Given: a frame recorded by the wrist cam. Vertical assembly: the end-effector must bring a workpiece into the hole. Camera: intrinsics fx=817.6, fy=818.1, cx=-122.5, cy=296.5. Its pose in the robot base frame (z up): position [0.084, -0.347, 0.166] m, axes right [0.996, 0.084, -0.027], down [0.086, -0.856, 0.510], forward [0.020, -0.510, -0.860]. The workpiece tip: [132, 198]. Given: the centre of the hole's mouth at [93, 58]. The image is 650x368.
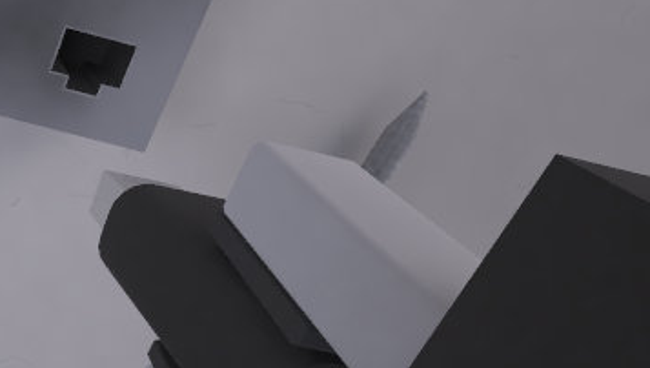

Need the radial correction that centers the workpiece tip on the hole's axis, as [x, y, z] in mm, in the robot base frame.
[-3.3, 13.2, 0.0]
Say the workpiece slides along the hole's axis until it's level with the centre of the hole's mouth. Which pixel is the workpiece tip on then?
[95, 135]
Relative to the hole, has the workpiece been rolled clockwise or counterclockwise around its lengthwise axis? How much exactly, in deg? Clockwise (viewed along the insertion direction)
1° counterclockwise
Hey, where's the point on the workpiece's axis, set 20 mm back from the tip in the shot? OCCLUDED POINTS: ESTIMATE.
[184, 249]
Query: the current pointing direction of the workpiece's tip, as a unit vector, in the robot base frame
[-0.06, -0.09, -0.99]
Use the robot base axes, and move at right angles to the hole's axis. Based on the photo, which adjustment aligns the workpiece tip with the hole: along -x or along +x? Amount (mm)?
3.3 mm -x
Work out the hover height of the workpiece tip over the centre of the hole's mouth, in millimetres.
26.9
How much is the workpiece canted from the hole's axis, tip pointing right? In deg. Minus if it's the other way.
-4
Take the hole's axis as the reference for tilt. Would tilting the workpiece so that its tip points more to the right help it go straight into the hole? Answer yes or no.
yes
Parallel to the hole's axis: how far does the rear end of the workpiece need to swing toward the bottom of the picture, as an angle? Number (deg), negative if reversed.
5
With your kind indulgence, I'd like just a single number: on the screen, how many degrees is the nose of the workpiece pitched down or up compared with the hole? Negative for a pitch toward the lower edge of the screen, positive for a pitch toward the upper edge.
-5°
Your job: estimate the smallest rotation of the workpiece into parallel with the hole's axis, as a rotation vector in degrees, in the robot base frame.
[5, -4, 0]
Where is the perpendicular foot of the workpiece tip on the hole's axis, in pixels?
[132, 109]
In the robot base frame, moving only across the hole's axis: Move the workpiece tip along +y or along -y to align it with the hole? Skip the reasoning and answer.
+y
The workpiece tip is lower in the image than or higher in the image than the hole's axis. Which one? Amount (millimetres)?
13.4 mm lower
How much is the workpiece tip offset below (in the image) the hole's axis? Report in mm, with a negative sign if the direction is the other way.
13.4
